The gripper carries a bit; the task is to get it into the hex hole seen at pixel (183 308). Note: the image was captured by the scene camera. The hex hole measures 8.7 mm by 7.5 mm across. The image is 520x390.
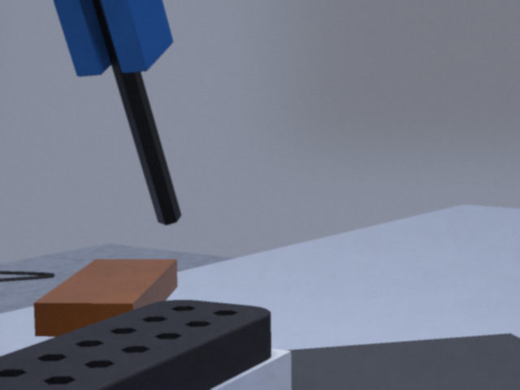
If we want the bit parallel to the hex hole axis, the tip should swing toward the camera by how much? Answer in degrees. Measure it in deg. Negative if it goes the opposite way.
21
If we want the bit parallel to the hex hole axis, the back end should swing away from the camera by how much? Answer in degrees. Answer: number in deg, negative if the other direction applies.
21
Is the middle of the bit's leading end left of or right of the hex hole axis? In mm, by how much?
4 mm left
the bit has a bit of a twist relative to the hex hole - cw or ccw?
ccw
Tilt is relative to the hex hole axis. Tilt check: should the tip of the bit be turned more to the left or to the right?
left
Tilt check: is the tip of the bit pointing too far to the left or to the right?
right
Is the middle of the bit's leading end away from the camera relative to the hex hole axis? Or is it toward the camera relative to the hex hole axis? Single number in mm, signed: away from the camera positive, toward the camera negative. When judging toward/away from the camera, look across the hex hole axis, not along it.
-7
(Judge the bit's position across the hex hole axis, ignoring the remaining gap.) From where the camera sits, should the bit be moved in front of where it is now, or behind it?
behind
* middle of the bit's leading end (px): (170, 220)
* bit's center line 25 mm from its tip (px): (150, 152)
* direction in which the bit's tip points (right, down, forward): [0.21, 0.86, 0.46]
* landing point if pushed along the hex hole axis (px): (172, 313)
